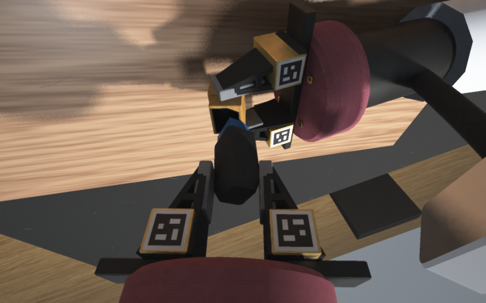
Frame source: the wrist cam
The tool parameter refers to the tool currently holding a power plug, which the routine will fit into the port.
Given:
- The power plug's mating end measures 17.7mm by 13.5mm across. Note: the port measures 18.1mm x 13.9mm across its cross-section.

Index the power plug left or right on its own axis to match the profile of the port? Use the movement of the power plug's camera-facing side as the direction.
Left

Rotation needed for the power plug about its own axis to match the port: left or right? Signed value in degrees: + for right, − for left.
-30

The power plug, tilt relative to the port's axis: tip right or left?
Left

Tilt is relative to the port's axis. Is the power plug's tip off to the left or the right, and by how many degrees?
The left, 5°

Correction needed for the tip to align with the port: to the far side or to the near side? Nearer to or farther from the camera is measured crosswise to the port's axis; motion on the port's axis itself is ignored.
Near side

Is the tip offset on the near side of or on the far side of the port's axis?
Far side

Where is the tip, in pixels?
(233, 130)

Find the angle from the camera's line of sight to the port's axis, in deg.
43

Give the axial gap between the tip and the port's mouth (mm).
1

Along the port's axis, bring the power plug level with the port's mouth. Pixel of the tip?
(233, 129)

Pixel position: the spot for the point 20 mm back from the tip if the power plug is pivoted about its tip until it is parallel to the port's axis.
(231, 156)
